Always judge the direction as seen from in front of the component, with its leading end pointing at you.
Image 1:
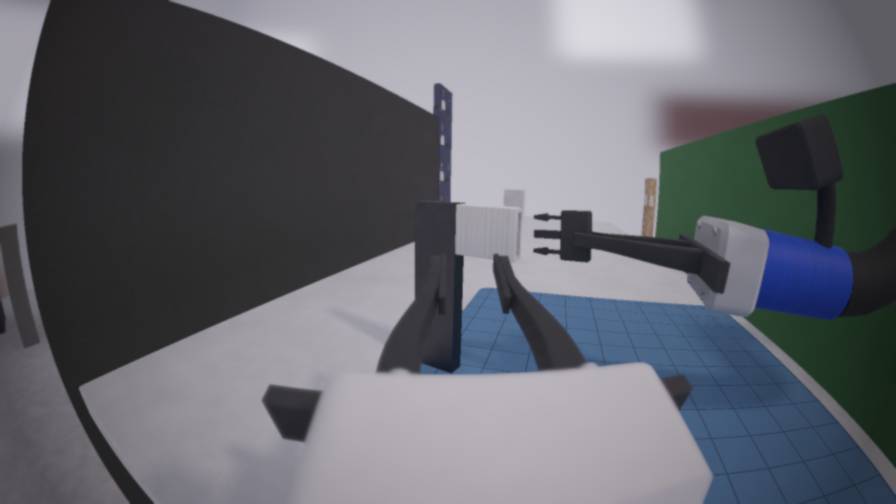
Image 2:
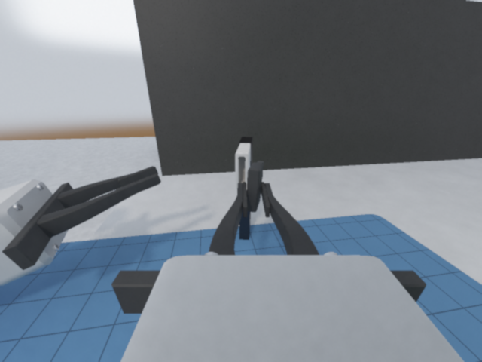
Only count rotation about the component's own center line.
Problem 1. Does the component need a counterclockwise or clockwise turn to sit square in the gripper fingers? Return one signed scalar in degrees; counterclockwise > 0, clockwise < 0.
-3

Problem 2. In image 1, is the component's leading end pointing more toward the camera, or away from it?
away
